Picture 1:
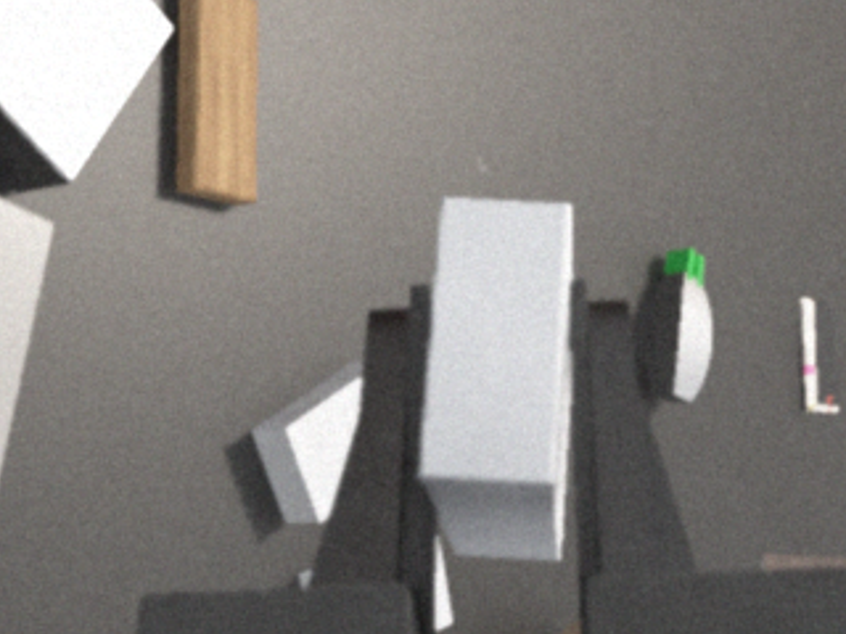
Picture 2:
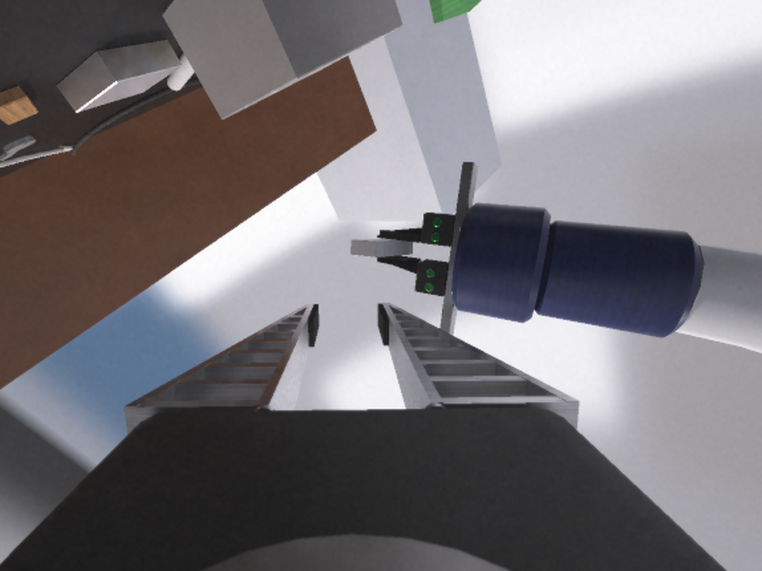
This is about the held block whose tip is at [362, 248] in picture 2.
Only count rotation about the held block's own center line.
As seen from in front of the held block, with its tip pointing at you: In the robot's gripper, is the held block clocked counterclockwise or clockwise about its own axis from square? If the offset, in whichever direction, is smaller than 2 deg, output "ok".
counterclockwise
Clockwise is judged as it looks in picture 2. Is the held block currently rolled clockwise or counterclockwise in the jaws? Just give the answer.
counterclockwise
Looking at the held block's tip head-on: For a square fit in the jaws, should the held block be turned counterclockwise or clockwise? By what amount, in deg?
clockwise, 5 deg
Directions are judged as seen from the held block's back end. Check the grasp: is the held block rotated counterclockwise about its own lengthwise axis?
no
